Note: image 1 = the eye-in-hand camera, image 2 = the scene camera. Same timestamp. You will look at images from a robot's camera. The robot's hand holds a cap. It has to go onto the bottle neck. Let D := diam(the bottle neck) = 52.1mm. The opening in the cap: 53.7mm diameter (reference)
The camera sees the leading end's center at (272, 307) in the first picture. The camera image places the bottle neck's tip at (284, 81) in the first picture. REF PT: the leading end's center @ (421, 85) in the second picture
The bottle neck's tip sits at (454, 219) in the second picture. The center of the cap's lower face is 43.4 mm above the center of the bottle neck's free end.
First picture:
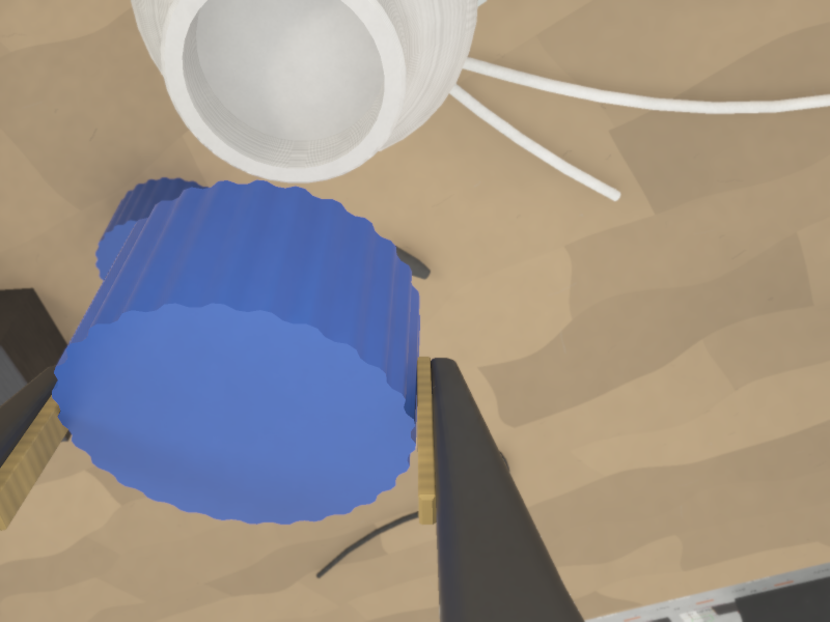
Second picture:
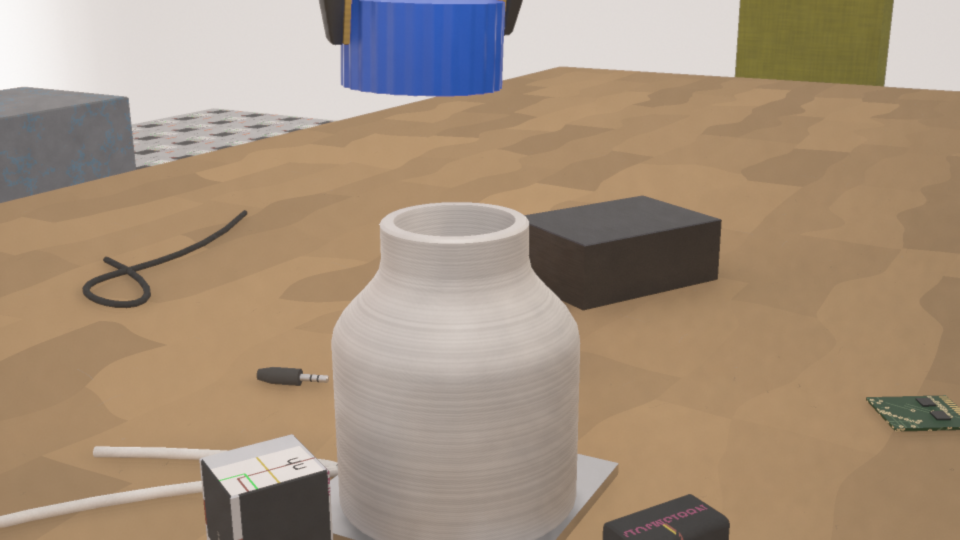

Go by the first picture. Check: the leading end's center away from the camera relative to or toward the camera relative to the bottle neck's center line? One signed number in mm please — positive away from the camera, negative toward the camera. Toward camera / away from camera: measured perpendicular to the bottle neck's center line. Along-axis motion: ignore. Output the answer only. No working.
24.0

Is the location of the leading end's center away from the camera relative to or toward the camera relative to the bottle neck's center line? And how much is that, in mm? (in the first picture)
away, 24.0 mm

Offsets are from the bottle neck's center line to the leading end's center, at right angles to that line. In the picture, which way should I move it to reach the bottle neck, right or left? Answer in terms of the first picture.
left

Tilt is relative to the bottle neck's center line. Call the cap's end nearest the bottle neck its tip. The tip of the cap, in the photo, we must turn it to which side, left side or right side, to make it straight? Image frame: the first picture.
left
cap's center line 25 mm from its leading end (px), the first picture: (244, 409)
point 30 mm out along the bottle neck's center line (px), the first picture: (263, 155)
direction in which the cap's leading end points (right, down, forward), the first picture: [0.04, -0.69, 0.73]
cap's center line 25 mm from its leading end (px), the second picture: (422, 13)
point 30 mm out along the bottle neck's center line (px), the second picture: (453, 134)
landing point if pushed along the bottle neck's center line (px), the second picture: (424, 204)
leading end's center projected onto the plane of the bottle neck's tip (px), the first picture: (297, 183)

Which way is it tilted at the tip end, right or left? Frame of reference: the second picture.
left

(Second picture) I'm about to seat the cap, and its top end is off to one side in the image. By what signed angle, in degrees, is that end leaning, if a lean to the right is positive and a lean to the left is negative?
2°
